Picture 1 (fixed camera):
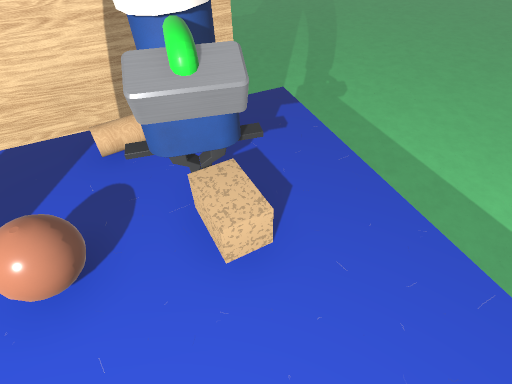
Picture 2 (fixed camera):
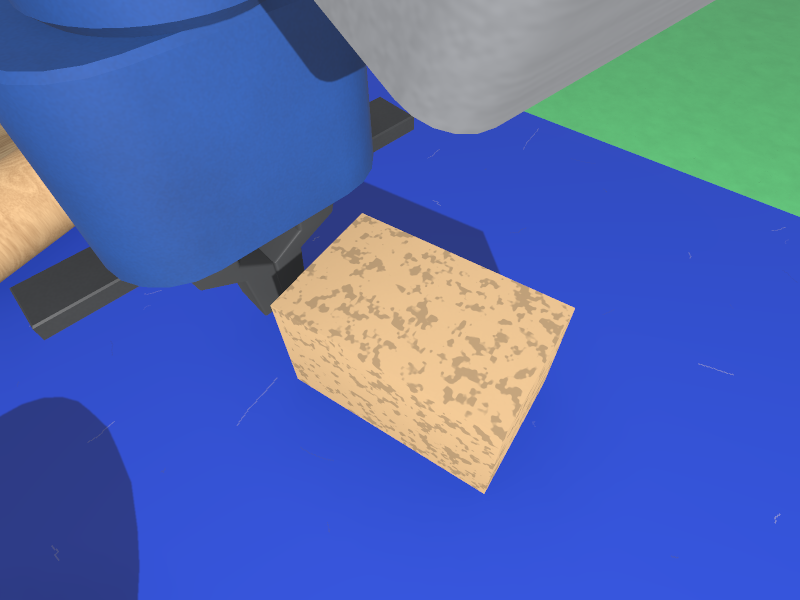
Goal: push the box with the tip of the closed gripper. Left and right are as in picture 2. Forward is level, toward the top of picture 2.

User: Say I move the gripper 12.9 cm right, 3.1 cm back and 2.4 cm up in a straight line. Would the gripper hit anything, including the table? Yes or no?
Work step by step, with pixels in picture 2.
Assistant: Path of the gripper's tip: [274, 289] to [669, 314]
Height above the table: 1.5 cm to 3.9 cm
After 1.2 cm, a finger hits the box at [356, 220].
Answer: Yes
